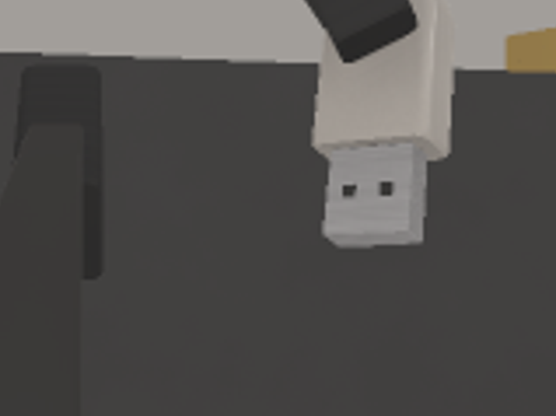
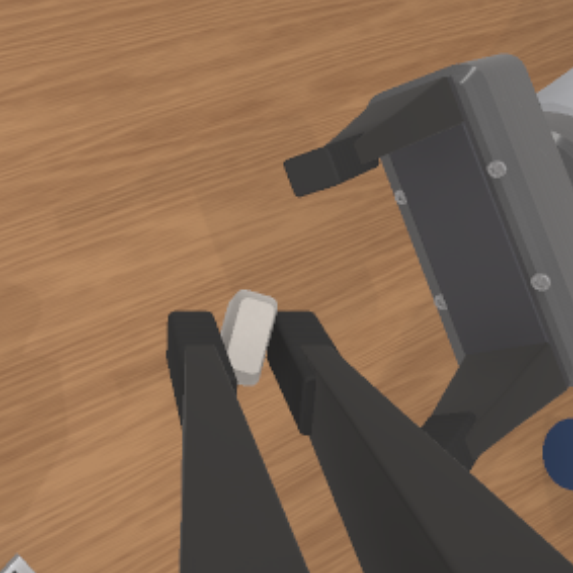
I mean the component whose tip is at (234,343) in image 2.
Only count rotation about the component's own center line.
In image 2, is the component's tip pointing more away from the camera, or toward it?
away
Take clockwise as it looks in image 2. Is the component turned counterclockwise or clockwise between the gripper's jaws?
clockwise
